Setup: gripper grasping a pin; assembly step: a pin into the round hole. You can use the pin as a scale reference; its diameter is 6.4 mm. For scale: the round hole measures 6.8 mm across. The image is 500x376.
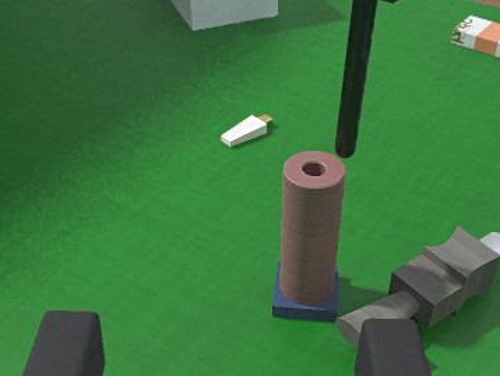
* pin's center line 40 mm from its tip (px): (361, 28)
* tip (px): (343, 156)

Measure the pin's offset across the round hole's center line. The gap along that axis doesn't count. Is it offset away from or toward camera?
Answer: Away

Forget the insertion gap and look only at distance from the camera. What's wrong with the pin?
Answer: Too far from the camera.
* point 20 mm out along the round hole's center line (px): (318, 109)
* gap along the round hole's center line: 0.9 mm
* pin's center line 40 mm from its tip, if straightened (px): (357, 29)
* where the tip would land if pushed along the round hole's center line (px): (343, 158)
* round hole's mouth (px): (314, 168)

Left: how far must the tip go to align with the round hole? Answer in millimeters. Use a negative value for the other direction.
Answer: 8.4

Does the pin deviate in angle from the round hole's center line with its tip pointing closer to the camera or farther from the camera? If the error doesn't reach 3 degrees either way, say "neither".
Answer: neither

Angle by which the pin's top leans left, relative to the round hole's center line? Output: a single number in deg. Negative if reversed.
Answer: -2

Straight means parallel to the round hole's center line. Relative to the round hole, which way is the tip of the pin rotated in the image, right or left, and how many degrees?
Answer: Left, 2 degrees
